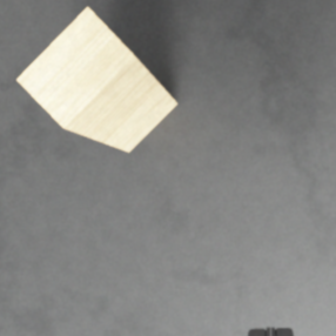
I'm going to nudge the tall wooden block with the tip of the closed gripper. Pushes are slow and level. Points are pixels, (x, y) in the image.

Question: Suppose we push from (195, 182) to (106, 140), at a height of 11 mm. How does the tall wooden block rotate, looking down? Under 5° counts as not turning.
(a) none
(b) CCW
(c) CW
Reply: c

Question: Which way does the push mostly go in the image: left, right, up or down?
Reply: left
